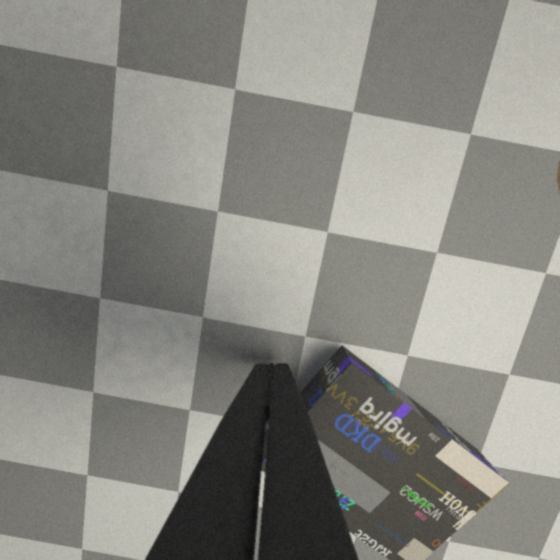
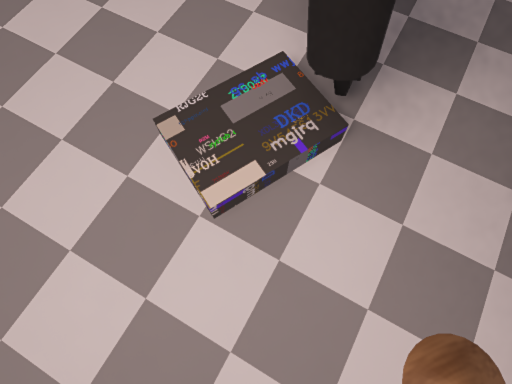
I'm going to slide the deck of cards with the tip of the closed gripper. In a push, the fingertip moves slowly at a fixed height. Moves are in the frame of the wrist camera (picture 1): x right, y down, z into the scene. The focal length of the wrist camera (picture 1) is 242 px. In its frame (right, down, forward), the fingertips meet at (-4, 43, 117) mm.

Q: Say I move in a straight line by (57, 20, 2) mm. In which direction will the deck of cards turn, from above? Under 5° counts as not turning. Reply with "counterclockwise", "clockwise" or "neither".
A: clockwise

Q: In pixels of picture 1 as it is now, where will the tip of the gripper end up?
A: (387, 408)

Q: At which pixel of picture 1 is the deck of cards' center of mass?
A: (375, 457)

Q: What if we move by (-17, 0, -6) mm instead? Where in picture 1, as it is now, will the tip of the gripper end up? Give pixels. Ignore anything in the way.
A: (235, 373)

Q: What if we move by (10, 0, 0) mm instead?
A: (292, 369)
